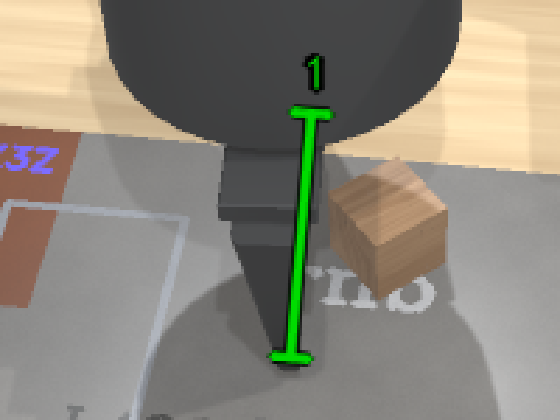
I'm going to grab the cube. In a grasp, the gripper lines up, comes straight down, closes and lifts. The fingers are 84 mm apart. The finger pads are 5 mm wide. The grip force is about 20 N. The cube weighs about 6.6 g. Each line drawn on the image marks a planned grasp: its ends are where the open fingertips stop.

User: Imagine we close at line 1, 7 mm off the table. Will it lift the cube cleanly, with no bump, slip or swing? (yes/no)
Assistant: no
